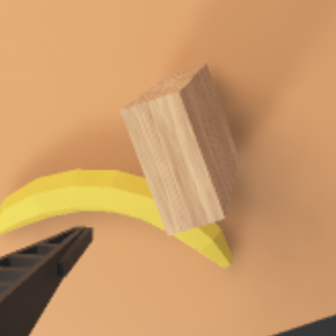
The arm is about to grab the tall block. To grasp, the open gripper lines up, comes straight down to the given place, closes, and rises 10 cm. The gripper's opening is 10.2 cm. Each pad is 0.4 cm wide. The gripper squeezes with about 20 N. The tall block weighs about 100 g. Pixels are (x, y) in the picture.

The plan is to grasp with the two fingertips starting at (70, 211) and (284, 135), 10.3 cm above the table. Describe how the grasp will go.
The fingers miss it, and close on air.
